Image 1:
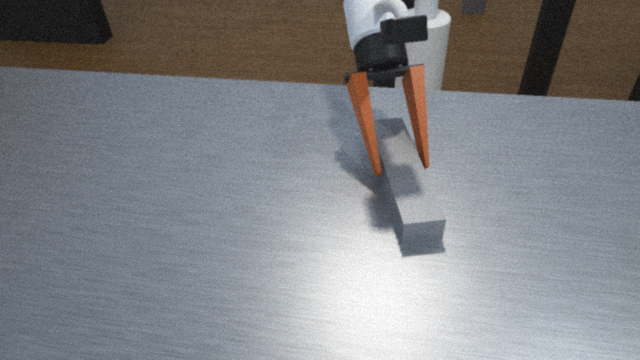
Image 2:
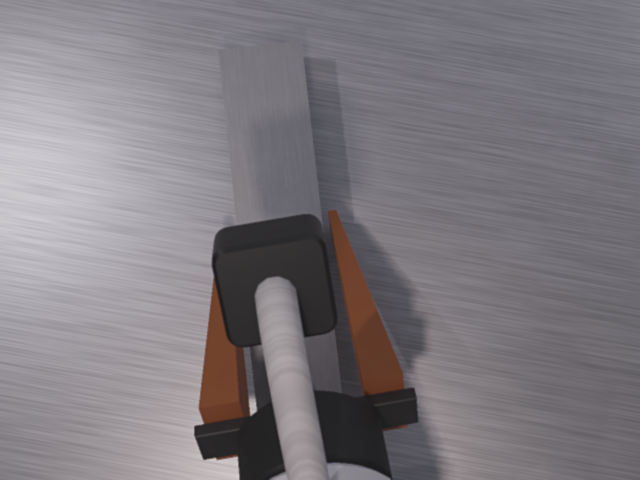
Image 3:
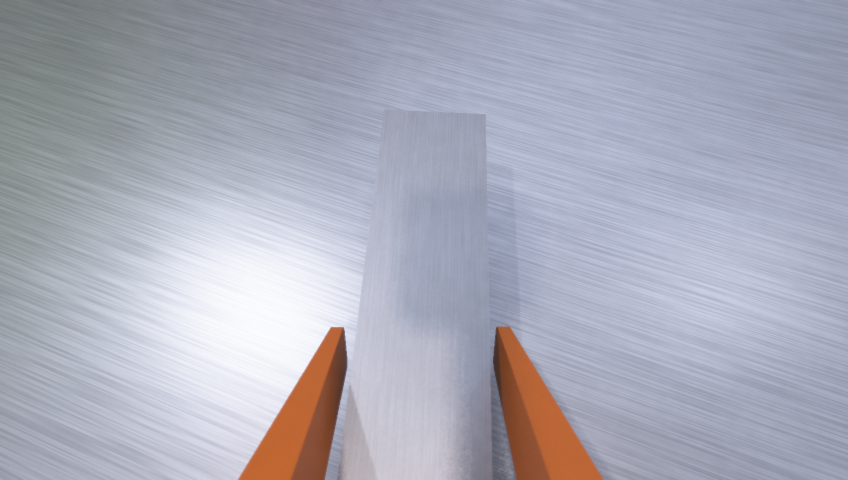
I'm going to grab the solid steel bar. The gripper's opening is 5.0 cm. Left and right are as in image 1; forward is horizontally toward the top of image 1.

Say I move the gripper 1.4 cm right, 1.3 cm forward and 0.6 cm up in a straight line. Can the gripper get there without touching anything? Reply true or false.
false
